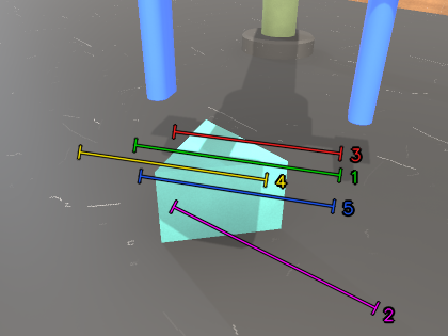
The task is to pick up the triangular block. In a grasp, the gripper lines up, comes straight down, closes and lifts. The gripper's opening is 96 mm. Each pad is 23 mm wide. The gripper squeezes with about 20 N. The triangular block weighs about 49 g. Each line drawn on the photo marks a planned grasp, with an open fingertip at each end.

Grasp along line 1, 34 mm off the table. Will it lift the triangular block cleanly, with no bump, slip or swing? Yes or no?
Yes
